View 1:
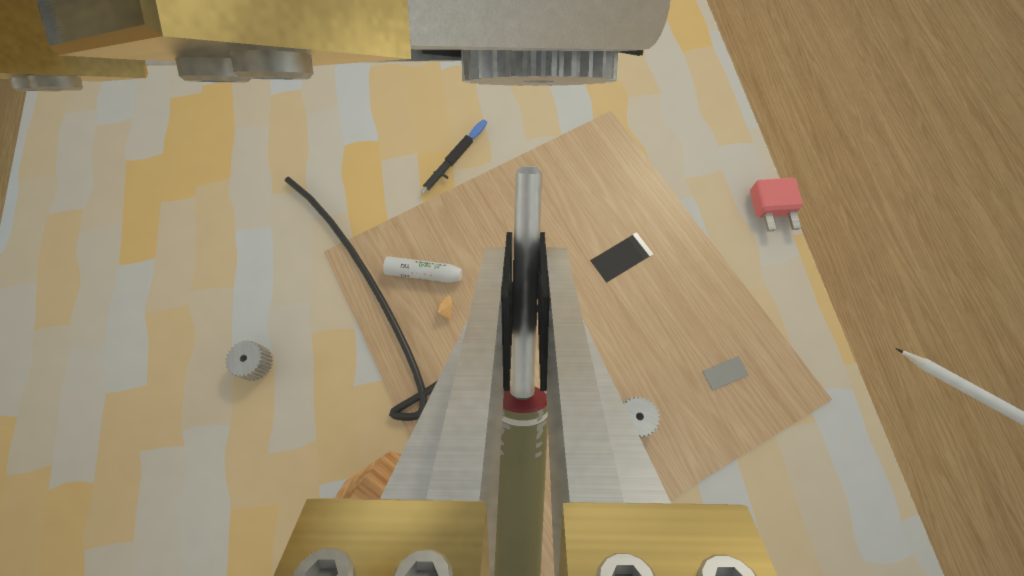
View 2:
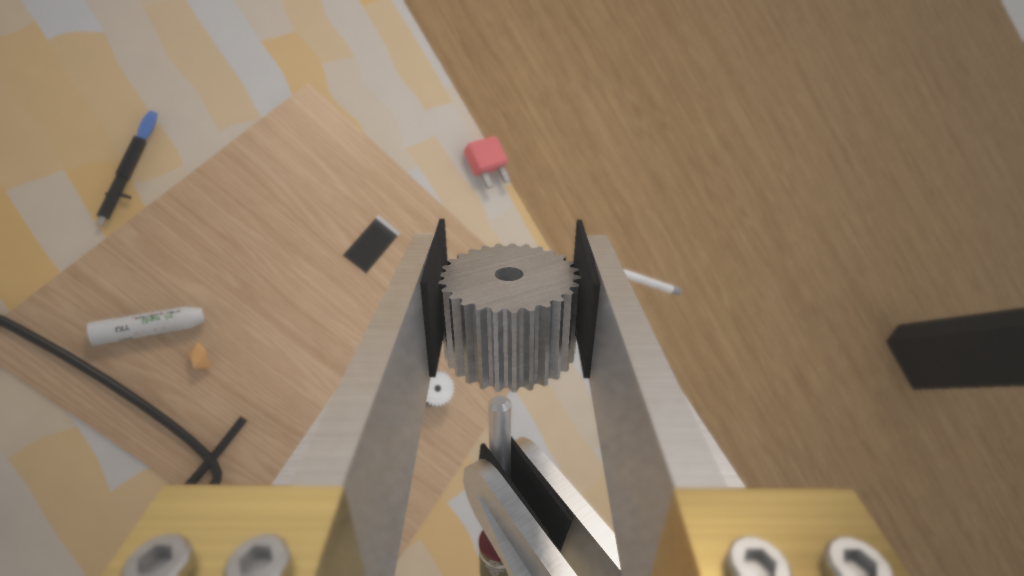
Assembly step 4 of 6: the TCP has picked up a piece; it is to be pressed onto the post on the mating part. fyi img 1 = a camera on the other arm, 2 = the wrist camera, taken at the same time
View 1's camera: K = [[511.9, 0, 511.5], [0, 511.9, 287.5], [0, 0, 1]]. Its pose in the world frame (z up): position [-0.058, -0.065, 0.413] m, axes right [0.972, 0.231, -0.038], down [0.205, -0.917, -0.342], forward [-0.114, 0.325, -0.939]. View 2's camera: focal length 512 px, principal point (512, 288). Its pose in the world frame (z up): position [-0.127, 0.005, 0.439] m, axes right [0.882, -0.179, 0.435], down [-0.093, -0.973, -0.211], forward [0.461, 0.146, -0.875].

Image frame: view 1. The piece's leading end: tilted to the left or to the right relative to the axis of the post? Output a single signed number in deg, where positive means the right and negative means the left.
1
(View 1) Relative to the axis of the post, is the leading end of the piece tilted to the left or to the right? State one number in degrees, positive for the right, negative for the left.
1
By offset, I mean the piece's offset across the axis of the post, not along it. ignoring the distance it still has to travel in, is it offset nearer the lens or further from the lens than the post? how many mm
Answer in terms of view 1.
nearer the lens, 2.2 mm
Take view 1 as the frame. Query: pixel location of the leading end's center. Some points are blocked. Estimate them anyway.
(538, 81)
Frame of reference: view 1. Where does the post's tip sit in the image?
(529, 166)
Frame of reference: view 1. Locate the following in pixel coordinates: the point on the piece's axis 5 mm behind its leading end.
(539, 54)
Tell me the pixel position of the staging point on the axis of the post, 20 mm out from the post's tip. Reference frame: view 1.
(531, 66)
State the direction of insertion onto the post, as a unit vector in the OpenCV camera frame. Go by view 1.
[-0.02, 0.95, 0.31]
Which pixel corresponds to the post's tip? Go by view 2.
(499, 400)
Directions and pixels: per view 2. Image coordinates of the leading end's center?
(509, 348)
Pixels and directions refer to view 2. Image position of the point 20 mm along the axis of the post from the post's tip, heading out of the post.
(499, 335)
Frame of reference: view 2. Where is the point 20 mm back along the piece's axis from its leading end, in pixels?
(509, 274)
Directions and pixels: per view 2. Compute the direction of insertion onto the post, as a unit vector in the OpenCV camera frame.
[-0.01, 0.87, 0.49]
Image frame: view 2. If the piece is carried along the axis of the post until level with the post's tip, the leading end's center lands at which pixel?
(509, 402)
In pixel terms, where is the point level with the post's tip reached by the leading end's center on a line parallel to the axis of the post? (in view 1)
(536, 167)
